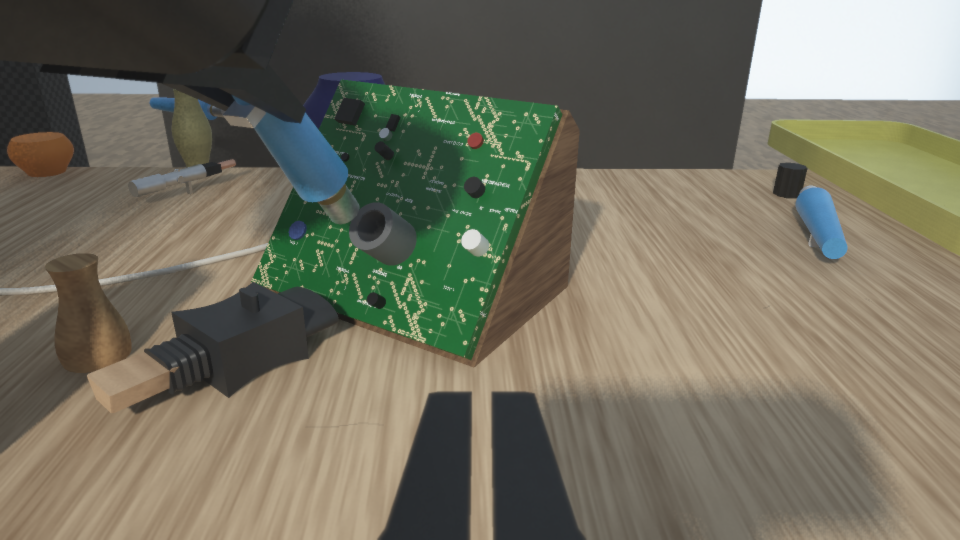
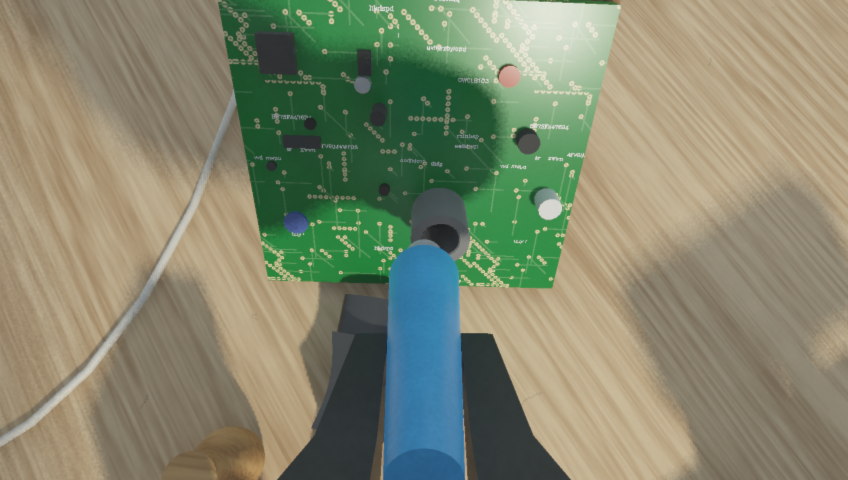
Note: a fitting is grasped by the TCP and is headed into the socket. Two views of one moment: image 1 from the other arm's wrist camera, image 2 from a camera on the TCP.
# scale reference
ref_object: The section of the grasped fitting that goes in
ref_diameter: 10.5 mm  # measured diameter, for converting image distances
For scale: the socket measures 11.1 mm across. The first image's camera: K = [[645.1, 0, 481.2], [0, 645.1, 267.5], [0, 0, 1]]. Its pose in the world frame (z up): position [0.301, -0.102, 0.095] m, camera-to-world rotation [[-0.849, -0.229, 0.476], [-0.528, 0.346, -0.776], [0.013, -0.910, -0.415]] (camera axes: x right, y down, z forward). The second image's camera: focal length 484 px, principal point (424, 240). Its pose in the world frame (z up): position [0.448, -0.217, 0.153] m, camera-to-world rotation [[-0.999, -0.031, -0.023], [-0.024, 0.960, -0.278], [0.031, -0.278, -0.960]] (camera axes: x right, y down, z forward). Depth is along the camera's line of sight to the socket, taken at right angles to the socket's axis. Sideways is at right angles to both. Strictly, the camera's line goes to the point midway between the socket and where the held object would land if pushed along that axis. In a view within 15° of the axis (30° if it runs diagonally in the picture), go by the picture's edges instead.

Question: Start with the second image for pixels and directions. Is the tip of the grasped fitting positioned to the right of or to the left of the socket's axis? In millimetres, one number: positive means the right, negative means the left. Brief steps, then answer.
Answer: Leading end at (424, 256), socket at (440, 240)
Gap along the axis ≈ 8.7 mm
Pushed straight in, it lands at (423, 239)
Its miss has a component of 16.3 px to the left
Scale that way ≈ 3.43 px/mm
Offset = 16.3 / 3.43 = 4.8 mm
Answer: -4.8
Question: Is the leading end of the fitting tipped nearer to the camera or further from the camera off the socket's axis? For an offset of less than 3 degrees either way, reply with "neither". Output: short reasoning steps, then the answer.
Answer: If it were straight, the fitting would be seen about 36° from end-on
It's seen about 19° from end-on
Its rear end leans 36 - 19 = 17° nearer to the camera, so its leading end points further from the camera
Answer: further
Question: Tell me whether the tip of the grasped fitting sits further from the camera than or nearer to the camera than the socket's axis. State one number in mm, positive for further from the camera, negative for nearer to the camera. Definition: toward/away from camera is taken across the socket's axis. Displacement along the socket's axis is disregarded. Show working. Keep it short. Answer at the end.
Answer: The second image: leading end at (424, 256), socket at (440, 240)
The first image: leading end at (345, 212), socket at (370, 225)
Let g be the gap along the axis, d the offset away from the second image's camera, and s the offset to the right in the second image
s ≈ -4.8 mm
In the second image it looks 4.2 mm out along the axis: 0.56 g + 0.83 d + 0.02 s = 4.2
In the first image it looks 9.2 mm out along the axis: 0.65 g - 0.26 d - 0.72 s = 9.2
Solving: g = 8.6 mm, d = -0.6 mm
Answer: -0.6
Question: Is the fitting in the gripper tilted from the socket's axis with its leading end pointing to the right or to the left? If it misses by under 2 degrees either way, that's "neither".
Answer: neither
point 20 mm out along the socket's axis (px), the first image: (335, 202)
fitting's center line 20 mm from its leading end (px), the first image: (315, 171)
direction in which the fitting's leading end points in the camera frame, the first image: [0.29, 0.57, 0.77]
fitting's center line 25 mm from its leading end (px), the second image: (424, 293)
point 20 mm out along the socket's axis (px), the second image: (442, 284)
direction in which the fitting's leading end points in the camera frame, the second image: [0.00, -0.30, 0.95]
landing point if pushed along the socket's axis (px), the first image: (360, 222)
